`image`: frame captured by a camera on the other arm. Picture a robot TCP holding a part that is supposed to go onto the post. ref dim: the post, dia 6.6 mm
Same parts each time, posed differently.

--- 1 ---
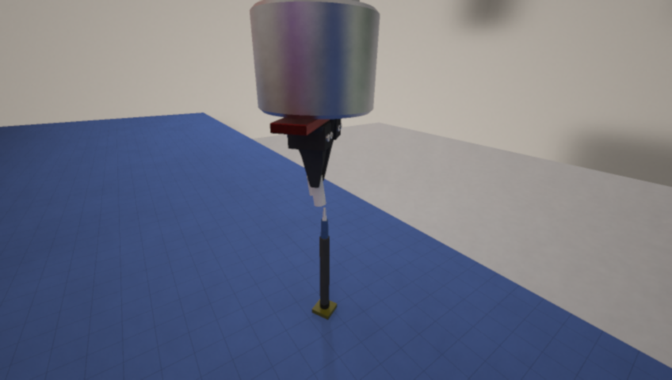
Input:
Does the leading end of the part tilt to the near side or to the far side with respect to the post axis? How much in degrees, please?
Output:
Near side, 4°

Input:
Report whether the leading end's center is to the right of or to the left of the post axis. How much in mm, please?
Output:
Left, 3.5 mm
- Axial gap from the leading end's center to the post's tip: 0.8 mm

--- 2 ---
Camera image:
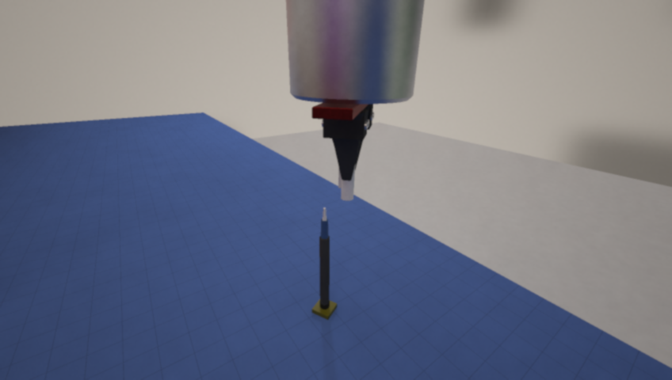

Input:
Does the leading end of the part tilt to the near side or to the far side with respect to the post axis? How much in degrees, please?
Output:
Near side, 3°

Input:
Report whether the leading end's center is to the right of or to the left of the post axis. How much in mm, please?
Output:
Right, 17.8 mm
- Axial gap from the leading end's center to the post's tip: 10.7 mm
